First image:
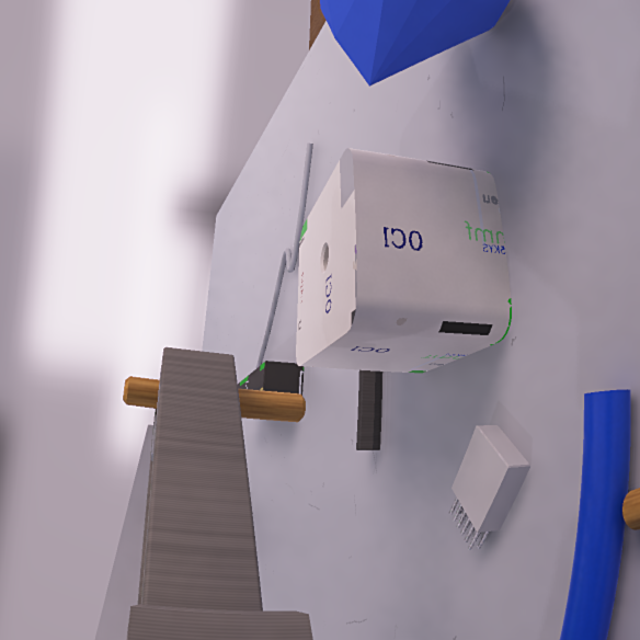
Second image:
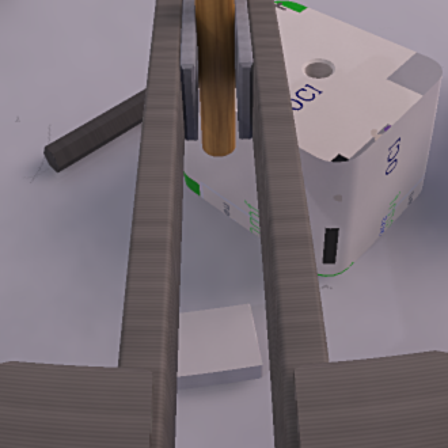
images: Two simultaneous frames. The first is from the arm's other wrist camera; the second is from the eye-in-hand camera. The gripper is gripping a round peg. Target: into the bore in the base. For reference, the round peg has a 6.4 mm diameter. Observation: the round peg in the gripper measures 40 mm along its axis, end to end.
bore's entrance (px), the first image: [324, 257]
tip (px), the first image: [302, 408]
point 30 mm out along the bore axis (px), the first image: [209, 245]
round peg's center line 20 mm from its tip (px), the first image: [214, 400]
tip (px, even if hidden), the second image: [218, 148]
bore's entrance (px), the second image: [318, 68]
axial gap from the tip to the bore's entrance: 6.0 mm
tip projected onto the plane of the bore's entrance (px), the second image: [220, 170]
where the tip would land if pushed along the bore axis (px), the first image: [328, 409]
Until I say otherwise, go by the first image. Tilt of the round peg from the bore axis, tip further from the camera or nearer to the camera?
further
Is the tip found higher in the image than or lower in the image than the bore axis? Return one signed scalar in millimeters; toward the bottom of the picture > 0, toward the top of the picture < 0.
36.5
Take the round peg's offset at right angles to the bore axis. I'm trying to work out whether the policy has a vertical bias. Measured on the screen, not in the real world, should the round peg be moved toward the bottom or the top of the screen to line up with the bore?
Top
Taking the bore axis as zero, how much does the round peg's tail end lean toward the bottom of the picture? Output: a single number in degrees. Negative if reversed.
-1
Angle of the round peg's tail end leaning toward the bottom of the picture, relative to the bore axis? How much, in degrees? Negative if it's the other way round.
-1
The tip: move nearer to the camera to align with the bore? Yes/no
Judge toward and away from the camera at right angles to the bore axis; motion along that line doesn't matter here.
no
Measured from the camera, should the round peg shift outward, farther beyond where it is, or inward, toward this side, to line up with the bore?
Outward
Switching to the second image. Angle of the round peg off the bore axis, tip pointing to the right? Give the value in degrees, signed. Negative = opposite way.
-2
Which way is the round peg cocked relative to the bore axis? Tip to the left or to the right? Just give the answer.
left
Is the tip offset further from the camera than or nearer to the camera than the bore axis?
nearer
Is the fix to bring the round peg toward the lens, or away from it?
Away from the lens, 33.8 mm.
